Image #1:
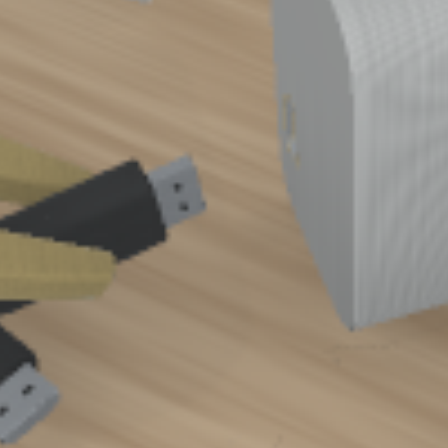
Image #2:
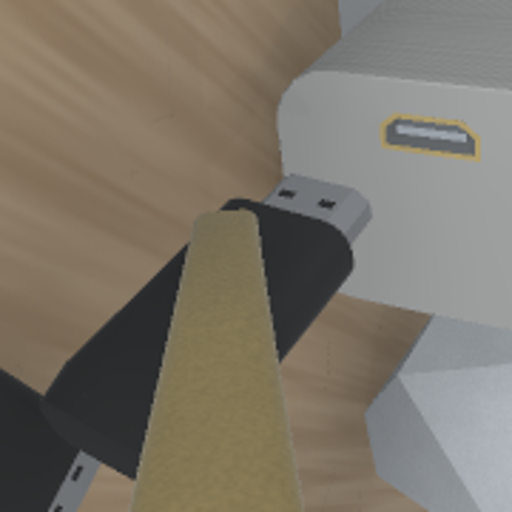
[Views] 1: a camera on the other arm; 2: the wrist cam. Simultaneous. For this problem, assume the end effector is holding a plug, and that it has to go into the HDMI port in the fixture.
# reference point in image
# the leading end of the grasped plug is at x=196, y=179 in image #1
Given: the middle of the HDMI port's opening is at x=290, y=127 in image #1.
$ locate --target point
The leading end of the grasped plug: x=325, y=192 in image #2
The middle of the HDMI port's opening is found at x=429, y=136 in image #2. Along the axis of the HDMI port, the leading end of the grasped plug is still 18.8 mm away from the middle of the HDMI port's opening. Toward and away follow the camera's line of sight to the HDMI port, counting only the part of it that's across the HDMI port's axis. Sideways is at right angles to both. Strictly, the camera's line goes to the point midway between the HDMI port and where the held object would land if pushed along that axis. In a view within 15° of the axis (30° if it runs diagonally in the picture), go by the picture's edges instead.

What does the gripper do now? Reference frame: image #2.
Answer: Tilt the plug's back end 9.4° toward the viewer, pivoting on its tip. Move the plug 6.2 mm to the right and 4.4 mm toward the viewer. Then push it straight in.
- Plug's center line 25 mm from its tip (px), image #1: x=74, y=235
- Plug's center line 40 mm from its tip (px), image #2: x=136, y=403
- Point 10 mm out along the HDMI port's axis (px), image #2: x=403, y=169
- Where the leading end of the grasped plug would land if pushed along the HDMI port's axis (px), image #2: x=382, y=128
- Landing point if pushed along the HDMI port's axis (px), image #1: x=291, y=153
